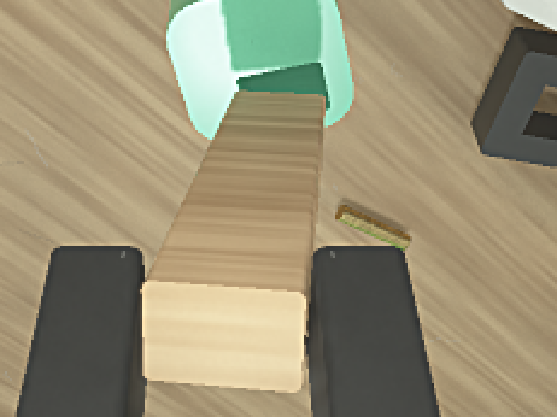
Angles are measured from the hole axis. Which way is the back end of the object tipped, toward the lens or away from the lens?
Toward the lens

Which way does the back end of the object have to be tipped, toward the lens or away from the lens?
Away from the lens

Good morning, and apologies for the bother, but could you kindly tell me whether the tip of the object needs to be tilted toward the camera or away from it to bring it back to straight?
Toward

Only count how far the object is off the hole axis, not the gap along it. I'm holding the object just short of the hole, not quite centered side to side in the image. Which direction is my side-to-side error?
Leftward.

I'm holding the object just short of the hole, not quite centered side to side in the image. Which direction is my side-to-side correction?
Rightward.

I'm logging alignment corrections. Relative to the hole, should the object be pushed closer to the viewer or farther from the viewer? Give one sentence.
It should be pushed farther from the viewer.

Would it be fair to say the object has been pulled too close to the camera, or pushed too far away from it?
pulled

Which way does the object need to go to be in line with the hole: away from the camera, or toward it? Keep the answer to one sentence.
It needs to go away from the camera.

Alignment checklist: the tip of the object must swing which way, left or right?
left

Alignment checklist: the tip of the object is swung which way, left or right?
right

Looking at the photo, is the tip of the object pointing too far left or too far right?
It's pointing too far right.

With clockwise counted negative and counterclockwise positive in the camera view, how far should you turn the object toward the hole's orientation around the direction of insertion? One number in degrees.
+13.5°
